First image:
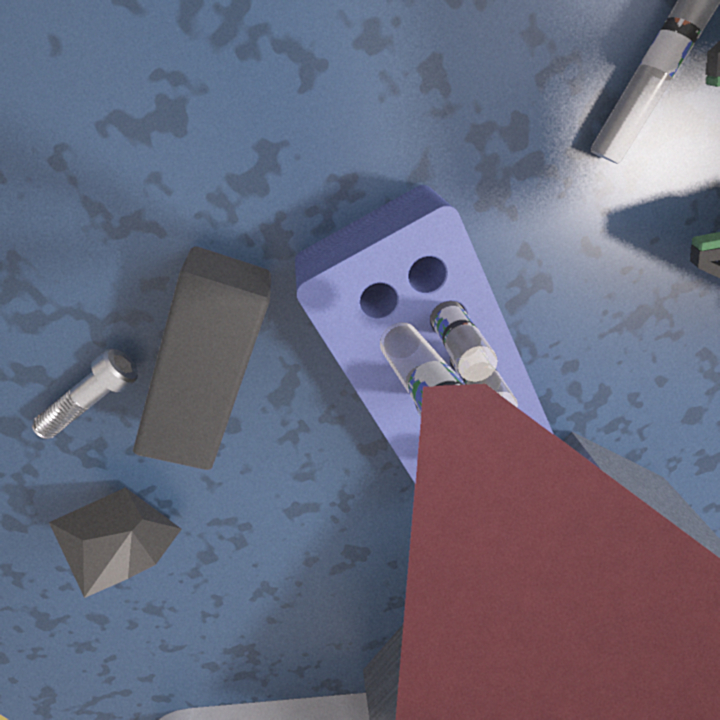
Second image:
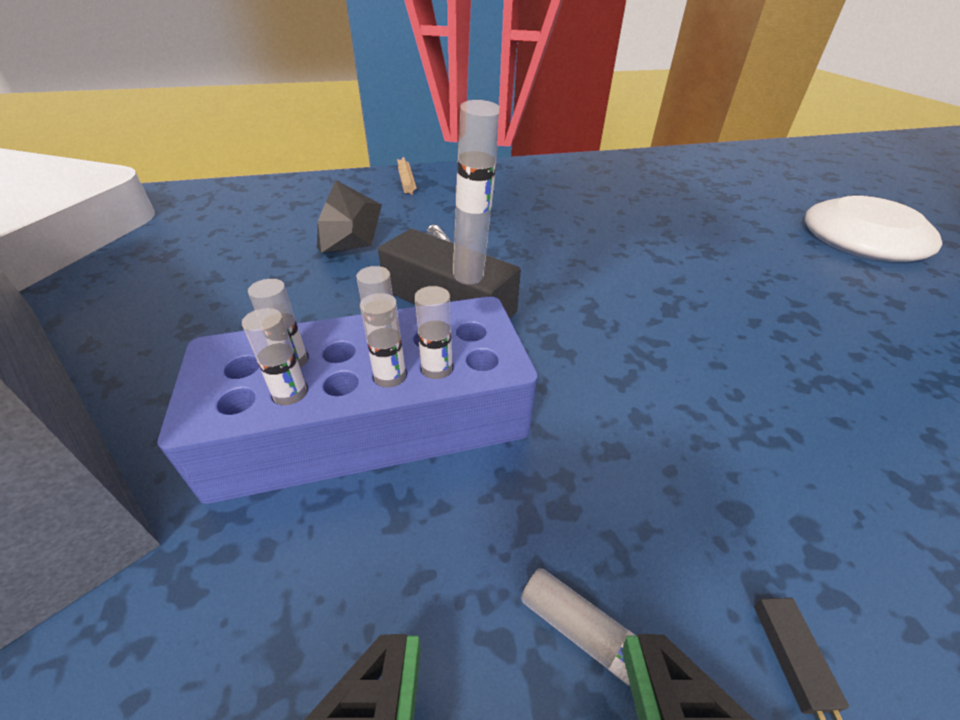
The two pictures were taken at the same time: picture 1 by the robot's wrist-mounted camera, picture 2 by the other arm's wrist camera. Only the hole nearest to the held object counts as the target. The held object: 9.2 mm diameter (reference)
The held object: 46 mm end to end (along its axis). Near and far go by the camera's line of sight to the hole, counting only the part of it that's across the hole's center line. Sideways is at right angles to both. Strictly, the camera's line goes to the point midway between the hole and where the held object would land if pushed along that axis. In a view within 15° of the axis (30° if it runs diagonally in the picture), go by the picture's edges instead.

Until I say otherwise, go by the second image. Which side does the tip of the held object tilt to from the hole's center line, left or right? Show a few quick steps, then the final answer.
Tip at (468, 275)
30 mm back along its center line: (475, 178)
If it were straight, that would be at (467, 173)
The difference has a component of 7.8 px right
At about 4.0 px/mm, that's 7.8 / 4.0 = 2.0 mm
Its tail end leans asin(2.0 / 30) = 4° that way, so its tip points left
Answer: left
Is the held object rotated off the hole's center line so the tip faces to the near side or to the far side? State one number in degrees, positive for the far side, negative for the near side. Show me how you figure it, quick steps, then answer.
Tip at (468, 275)
30 mm back along its center line: (475, 178)
If it were straight, that would be at (467, 173)
The difference has a component of 4.8 px to the near side
At about 1.51 px/mm, that's 4.8 / 1.51 = 3.2 mm
Its tail end leans asin(3.2 / 30) = 6° that way, so its tip points to the far side
Answer: 6
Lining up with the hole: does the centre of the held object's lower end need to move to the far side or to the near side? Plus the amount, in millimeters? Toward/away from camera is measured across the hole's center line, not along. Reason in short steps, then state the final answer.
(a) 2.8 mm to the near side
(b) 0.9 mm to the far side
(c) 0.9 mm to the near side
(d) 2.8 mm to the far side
The second image: tip at (468, 275), hole at (471, 331)
The first image: tip at (398, 340), hole at (378, 301)
Let g be the gap along the axis, d the offset away from the second image's camera, and s the offset to the right in the second image
s ≈ -0.9 mm
In the second image it looks 16.4 mm out along the axis: 0.78 g + 0.62 d = 16.4
In the first image it looks 0.8 mm across the axis (right is positive): -0.99 d + 0.13 s = 0.8
Solving: g = 21.8 mm, d = -0.9 mm
Answer: b
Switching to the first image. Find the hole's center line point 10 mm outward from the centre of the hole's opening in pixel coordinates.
(385, 316)
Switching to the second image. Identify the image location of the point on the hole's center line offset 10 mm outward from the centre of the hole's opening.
(471, 306)
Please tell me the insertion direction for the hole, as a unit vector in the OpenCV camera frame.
[-0.01, 0.74, 0.67]
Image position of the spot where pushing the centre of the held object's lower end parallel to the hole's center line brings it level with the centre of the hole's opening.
(468, 332)
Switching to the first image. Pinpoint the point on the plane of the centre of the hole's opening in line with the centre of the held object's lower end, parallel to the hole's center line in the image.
(383, 303)
